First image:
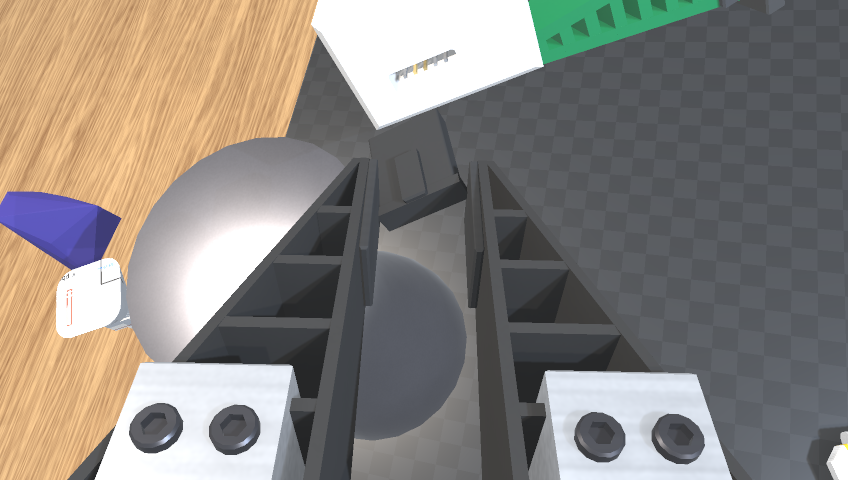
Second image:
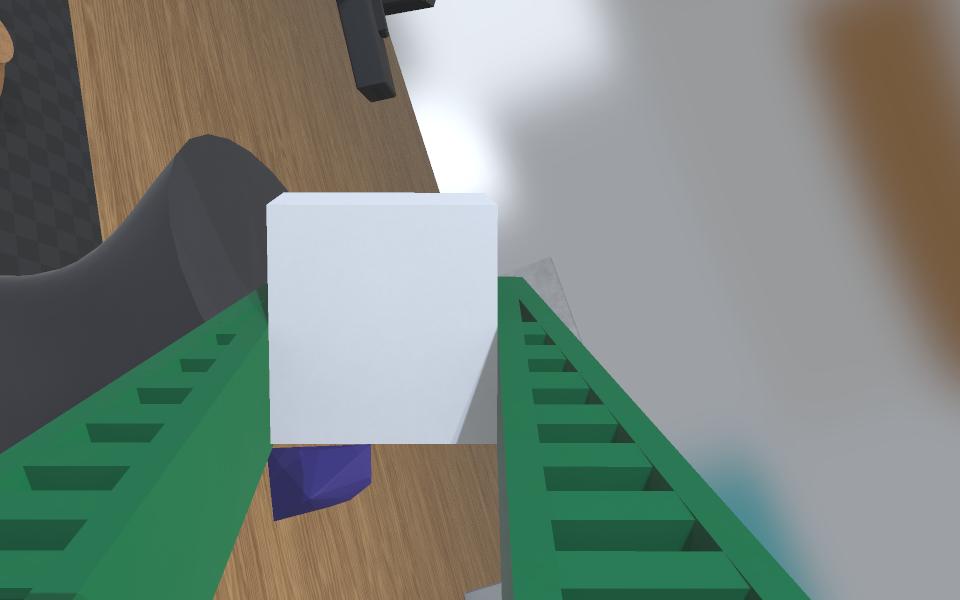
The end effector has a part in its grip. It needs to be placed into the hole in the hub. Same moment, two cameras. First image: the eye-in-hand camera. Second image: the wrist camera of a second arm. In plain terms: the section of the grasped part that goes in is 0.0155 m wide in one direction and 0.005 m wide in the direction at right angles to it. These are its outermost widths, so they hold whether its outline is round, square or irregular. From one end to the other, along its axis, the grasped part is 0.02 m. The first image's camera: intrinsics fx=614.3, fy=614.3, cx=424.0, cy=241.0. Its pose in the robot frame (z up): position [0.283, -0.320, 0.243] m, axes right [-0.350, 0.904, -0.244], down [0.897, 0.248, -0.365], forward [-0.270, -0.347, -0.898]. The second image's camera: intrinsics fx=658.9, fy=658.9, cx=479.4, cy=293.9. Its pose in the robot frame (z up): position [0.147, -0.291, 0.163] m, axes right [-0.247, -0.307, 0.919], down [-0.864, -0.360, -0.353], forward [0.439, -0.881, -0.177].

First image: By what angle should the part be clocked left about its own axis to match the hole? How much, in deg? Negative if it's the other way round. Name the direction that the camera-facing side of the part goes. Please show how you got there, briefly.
Across its leading end, its midline runs from (373, 146) to (441, 114)
Matched to the hole, that would run from (373, 145) to (441, 115)
So it's rolled about 1° left
Answer: -1

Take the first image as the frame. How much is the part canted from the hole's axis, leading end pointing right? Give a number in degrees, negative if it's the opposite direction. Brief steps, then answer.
Leading end at (406, 130)
20 mm back along its center line: (423, 206)
If it were straight, that would be at (403, 196)
The difference has a component of 20.2 px right
At about 5.47 px/mm, that's 20.2 / 5.47 = 3.7 mm
Its tail end leans asin(3.7 / 20) = 11° that way, so its leading end points left
Answer: -11

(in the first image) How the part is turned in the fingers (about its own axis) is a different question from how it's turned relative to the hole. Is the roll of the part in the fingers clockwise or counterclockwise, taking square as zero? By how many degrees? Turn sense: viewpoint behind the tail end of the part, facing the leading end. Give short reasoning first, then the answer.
Across its leading end, its midline runs from (373, 146) to (441, 114)
Square in the fingers, that would run from (368, 134) to (444, 126)
So it's rolled about 26° counterclockwise
Answer: 26° counterclockwise

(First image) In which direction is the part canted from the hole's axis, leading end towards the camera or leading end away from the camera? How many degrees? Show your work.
If it were straight, the part would be seen about 36° from end-on
It's seen about 45° from end-on
Its tail end leans 45 - 36 = 9° away from the camera, so its leading end points towards the camera
Answer: 9° towards

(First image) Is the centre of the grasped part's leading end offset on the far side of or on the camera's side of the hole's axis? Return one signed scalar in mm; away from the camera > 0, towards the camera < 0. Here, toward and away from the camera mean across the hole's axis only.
2.0

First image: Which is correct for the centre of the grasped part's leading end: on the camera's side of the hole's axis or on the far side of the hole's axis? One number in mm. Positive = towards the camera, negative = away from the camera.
-2.0
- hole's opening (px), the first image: (425, 72)
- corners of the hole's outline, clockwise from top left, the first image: (387, 75), (453, 48), (463, 69), (398, 95)
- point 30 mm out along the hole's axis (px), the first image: (423, 156)
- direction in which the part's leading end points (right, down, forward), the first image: [-0.17, -0.81, 0.57]
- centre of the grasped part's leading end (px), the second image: (378, 93)
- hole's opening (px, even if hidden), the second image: (376, 205)
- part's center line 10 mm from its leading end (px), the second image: (364, 33)
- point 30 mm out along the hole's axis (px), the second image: (374, 21)
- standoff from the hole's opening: 19.3 mm
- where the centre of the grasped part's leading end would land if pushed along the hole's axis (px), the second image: (379, 207)
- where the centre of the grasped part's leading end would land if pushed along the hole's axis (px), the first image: (409, 79)

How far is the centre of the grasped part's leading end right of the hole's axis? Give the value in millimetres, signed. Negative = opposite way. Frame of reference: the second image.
0.5

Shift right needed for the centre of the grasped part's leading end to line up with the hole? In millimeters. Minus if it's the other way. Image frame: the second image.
-0.5
